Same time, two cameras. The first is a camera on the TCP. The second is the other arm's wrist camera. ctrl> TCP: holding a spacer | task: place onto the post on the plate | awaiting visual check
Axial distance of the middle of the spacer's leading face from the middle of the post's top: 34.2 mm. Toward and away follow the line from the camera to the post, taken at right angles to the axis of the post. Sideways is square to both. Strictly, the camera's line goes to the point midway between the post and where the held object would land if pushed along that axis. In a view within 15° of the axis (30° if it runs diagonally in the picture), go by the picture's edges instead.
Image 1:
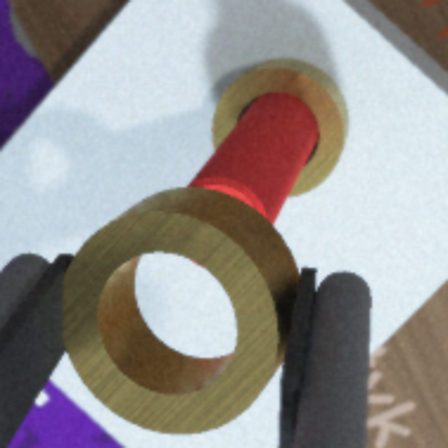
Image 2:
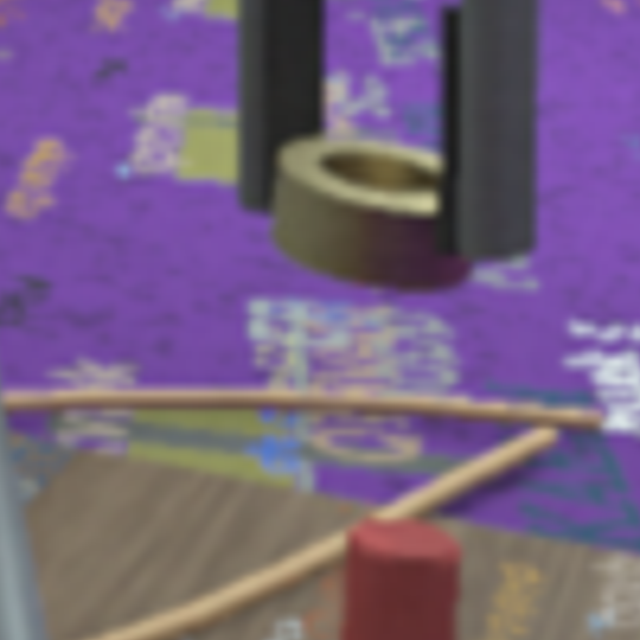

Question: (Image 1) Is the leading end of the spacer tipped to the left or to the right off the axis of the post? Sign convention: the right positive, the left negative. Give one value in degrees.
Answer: 7
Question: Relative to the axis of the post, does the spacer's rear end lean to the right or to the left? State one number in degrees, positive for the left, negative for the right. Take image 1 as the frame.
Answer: 7
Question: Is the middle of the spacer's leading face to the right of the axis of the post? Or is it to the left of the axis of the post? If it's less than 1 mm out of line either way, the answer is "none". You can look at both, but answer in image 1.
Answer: Right
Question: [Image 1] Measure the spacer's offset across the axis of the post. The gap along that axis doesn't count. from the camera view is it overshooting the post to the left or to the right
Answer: to the right
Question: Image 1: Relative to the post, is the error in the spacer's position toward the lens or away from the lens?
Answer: Toward the lens
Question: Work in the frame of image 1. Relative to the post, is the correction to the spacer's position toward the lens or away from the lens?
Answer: Away from the lens
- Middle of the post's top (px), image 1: (217, 226)
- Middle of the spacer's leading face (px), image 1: (199, 291)
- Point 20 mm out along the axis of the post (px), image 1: (185, 276)
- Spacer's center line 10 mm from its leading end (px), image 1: (166, 323)
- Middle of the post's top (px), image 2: (404, 536)
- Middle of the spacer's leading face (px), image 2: (369, 253)
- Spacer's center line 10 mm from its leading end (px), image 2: (382, 174)
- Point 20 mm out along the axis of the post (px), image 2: (414, 375)
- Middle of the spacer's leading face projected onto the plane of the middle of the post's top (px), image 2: (353, 529)
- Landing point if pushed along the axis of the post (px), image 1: (252, 202)
